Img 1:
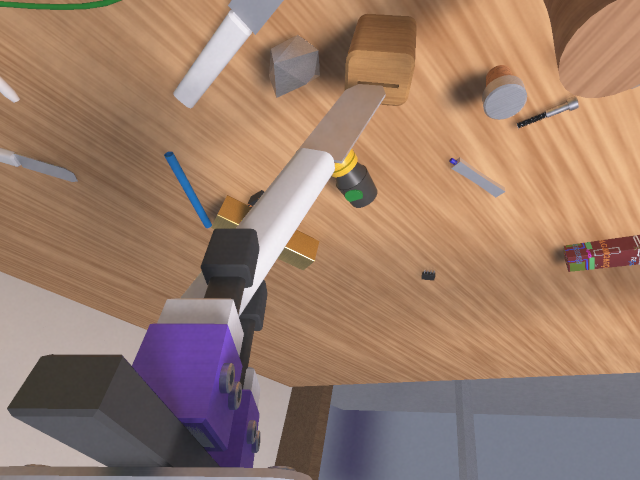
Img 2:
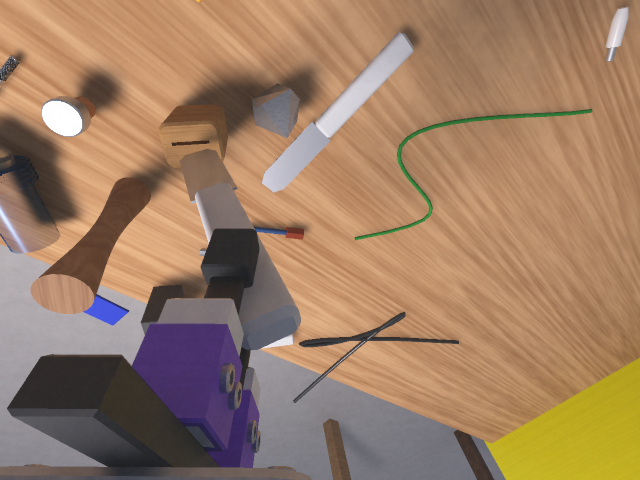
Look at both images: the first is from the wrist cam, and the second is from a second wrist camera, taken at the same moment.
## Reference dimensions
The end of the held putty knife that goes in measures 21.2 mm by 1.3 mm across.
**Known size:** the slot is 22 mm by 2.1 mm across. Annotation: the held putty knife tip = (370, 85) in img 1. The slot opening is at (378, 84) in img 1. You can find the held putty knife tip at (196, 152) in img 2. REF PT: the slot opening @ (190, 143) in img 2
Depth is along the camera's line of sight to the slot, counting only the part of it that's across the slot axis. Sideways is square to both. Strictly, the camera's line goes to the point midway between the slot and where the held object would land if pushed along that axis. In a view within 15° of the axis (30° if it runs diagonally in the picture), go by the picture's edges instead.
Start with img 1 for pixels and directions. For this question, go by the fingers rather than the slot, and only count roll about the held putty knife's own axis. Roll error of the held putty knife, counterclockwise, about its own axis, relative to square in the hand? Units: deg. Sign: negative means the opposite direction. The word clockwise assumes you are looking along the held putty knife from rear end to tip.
4
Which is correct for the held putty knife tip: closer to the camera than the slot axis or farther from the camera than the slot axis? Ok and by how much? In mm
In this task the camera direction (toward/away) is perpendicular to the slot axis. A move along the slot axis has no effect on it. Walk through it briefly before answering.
Img 1: tip at (370, 85), slot at (378, 84)
Img 2: tip at (196, 152), slot at (190, 143)
Let g be the gap along the axis, d the offset away from img 1's camera, and s the offset to the right in img 1
s ≈ -3.8 mm
In img 1 it looks 0.8 mm out along the axis: 0.47 g + 0.88 d + 0.02 s = 0.8
In img 2 it looks 3.3 mm out along the axis: 0.34 g - 0.8 d + 0.5 s = 3.3
Solving: g = 7.8 mm, d = -3.2 mm
So: 3.2 mm closer
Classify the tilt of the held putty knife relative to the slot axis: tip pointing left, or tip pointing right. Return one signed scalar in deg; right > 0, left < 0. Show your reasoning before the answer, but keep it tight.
Tip at (370, 85)
50 mm back along its center line: (330, 140)
If it were straight, that would be at (358, 146)
The difference has a component of 28.5 px left
At about 2.33 px/mm, that's 28.5 / 2.33 = 12.2 mm
Its rear end leans asin(12.2 / 50) = 14° that way, so its tip points right
So: 14
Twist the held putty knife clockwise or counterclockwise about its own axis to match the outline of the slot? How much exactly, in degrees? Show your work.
Across its tip, its midline runs from (358, 84) to (382, 86)
Matched to the slot, that would run from (358, 82) to (382, 88)
So it's rolled about 8° counterclockwise
So: 8° clockwise
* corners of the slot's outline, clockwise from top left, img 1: (357, 81), (399, 84), (398, 88), (357, 84)
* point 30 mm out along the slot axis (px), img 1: (372, 116)
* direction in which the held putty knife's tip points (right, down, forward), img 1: [0.42, -0.73, 0.54]
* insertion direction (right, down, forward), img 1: [0.19, -0.79, 0.58]
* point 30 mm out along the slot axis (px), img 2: (182, 160)
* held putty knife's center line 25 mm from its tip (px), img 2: (202, 166)
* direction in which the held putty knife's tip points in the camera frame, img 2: [-0.42, -0.51, 0.75]
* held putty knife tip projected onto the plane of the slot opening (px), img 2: (198, 148)
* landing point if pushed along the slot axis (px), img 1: (371, 77)
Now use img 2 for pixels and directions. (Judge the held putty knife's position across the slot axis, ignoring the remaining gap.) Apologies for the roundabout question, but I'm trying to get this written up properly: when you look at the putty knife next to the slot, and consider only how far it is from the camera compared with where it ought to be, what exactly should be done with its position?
Move it closer to the camera
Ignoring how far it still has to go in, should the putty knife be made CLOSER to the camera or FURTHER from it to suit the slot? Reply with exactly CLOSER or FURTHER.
CLOSER
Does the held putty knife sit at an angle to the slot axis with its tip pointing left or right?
left
